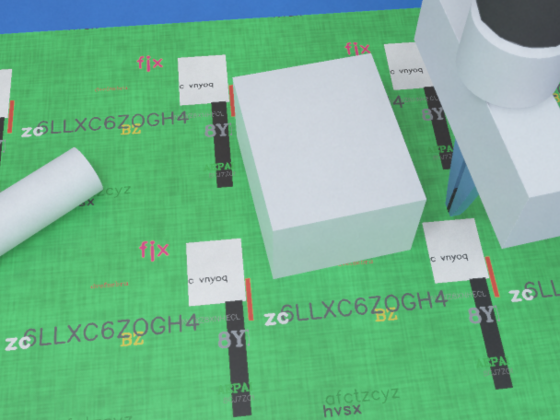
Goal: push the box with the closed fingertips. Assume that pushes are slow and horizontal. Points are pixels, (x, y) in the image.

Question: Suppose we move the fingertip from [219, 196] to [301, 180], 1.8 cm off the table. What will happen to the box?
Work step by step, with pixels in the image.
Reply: In the image, it goes mostly right.
The center of mass is at [322, 164]. Projected to the push's height, it's at [321, 176].
The push's line passes through the center of mass.
Pushing right, through the center of mass, slides it with almost no turn.
Answer: It slides along with almost no turn.
